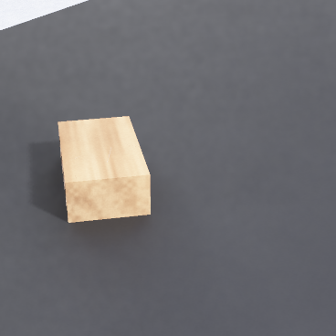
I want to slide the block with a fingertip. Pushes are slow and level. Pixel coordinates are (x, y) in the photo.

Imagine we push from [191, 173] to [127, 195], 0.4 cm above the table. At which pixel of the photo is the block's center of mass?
[101, 165]

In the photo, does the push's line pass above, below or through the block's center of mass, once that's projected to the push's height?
Below it

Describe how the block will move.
It slides, and turns clockwise by about 30° (seen from above).
